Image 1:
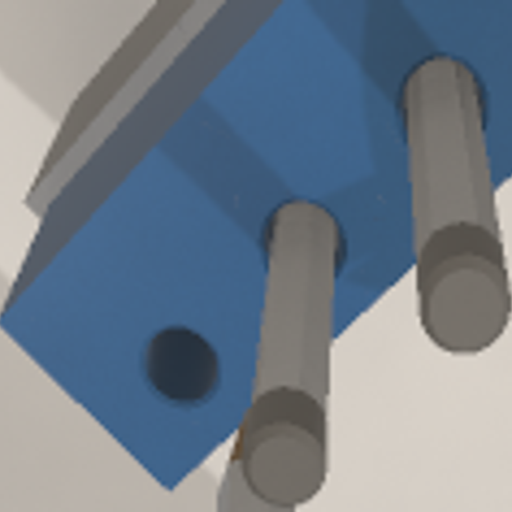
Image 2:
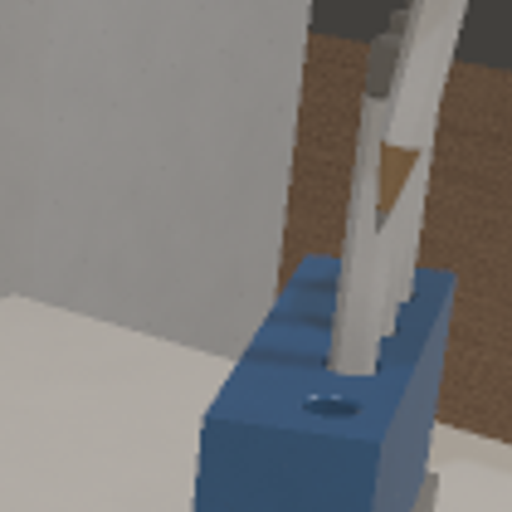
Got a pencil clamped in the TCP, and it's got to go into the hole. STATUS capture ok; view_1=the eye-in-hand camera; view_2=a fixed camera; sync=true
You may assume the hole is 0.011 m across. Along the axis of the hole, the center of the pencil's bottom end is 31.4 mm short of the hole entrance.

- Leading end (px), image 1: (248, 412)
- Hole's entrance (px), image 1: (180, 367)
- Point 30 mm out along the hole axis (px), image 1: (160, 461)
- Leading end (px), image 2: (377, 232)
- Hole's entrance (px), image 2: (330, 405)
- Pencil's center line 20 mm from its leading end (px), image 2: (404, 132)
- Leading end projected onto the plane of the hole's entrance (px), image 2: (356, 384)
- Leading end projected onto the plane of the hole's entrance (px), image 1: (261, 316)

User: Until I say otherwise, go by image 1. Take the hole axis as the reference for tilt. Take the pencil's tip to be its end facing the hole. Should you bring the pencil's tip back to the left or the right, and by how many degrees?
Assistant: The right, 6.3°

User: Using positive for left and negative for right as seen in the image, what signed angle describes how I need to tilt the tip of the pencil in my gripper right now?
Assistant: -6.3°

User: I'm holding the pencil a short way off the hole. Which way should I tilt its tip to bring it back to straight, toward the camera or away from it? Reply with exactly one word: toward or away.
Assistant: away

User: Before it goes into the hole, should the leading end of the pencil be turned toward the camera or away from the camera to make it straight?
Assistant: away

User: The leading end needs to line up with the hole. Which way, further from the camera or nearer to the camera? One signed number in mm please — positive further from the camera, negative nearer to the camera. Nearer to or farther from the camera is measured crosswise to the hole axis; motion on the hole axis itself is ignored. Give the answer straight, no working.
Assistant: 11

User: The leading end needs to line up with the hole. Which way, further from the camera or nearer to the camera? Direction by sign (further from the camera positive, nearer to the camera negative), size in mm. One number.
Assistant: 11
